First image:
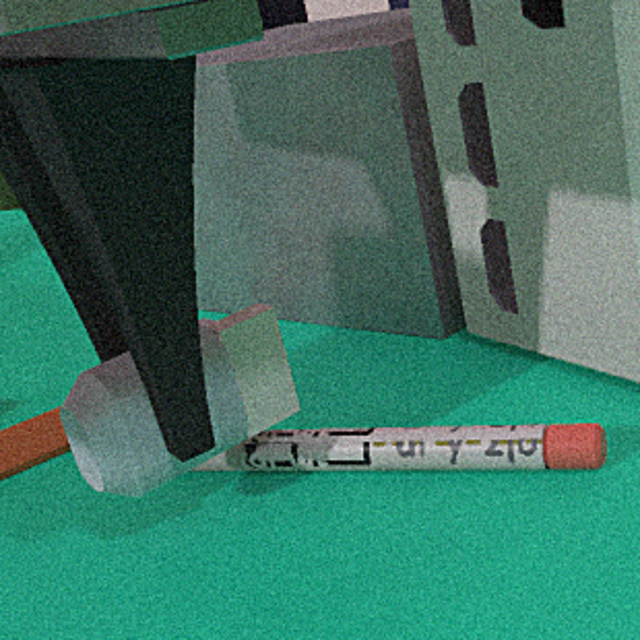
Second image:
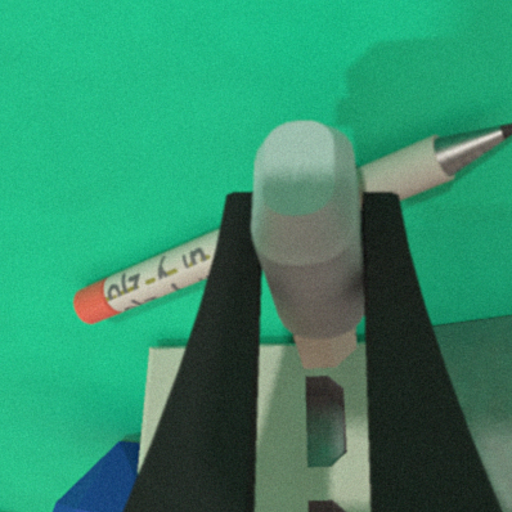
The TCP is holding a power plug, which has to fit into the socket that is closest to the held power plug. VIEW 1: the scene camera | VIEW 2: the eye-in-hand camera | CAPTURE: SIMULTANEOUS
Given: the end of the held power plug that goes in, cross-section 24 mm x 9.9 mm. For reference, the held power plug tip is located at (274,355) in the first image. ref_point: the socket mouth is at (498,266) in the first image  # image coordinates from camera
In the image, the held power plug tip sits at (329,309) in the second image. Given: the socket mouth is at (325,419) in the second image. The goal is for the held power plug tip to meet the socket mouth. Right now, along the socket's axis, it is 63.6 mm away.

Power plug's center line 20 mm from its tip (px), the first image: (194,394)
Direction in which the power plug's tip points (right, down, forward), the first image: [0.69, -0.40, 0.60]
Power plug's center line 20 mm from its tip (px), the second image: (317,255)
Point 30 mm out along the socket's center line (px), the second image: (327,373)
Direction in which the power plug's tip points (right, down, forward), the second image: [0.12, 0.56, 0.82]
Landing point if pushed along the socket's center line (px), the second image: (326,425)
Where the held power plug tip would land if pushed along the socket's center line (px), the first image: (497,260)
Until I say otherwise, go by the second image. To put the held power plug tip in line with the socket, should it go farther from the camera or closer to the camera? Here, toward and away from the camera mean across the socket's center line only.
Farther
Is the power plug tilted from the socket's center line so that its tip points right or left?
Right
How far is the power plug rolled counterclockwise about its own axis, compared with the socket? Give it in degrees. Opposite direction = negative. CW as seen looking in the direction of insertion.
-1
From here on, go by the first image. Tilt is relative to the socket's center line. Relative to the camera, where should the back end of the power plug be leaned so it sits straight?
Away from the camera
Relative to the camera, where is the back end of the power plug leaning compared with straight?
Toward the camera
